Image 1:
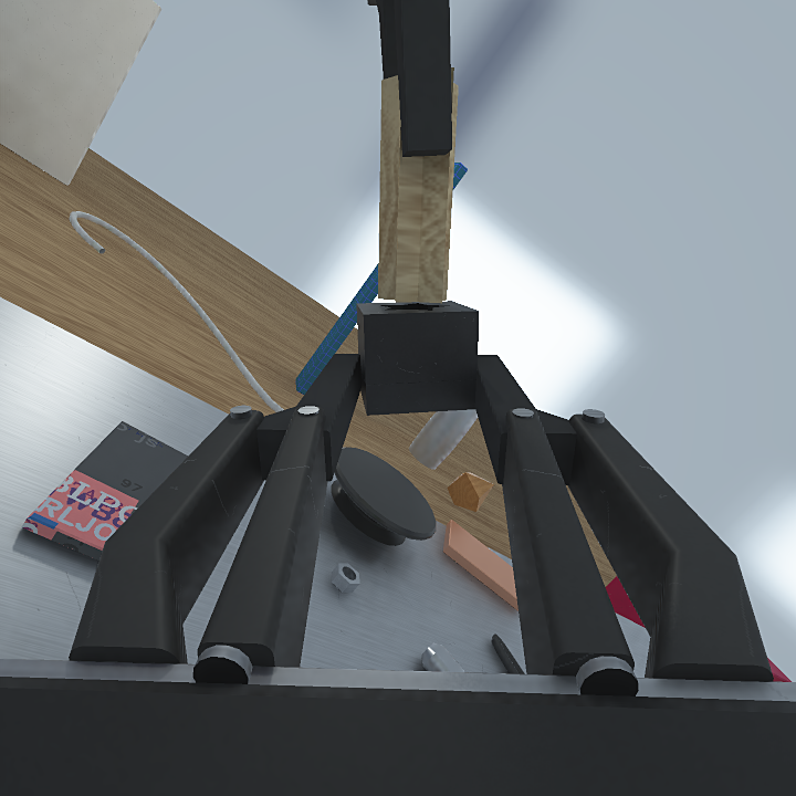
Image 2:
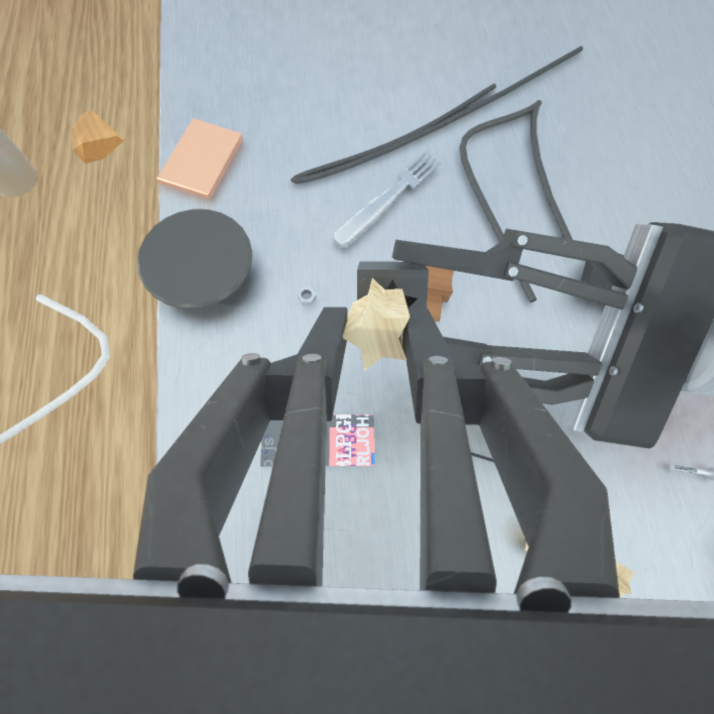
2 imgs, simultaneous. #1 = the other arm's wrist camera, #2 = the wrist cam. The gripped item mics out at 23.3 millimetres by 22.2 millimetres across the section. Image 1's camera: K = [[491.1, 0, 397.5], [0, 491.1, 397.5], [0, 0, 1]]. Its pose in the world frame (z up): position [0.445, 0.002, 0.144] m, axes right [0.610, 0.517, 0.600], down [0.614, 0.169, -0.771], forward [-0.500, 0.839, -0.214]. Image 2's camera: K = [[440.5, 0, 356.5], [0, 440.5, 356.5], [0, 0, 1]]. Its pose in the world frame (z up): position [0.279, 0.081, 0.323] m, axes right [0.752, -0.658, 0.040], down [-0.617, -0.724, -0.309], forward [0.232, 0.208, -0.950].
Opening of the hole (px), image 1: [412, 306]
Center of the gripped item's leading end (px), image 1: [414, 300]
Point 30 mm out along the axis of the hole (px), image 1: [412, 205]
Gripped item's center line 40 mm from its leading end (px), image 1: [419, 167]
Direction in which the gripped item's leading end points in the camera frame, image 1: [-0.03, 0.96, 0.26]
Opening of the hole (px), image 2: [391, 306]
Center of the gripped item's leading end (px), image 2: [379, 303]
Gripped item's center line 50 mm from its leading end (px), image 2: [378, 328]
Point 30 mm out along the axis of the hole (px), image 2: [394, 322]
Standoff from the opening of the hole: 1 mm
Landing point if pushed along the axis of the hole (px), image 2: [379, 303]
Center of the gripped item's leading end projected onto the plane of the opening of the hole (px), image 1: [414, 304]

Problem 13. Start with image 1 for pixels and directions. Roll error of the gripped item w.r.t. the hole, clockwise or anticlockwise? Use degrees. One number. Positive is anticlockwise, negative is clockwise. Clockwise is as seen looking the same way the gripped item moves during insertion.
17

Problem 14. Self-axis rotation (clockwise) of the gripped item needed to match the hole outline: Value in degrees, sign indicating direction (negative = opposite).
17

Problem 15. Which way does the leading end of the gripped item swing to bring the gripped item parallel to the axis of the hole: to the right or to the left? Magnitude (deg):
Right, 2°

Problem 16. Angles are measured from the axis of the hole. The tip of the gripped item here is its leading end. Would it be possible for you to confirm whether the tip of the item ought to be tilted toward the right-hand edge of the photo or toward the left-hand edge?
It ought to be tilted toward the right-hand edge.

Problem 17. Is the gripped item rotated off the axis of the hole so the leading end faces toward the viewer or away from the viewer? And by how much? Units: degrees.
Toward, 1°

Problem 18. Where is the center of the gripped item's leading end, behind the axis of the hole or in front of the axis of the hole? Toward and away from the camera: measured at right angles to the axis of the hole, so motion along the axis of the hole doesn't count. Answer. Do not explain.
Behind

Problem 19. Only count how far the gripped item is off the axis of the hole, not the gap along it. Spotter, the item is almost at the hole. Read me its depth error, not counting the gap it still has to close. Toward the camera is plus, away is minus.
-6 mm
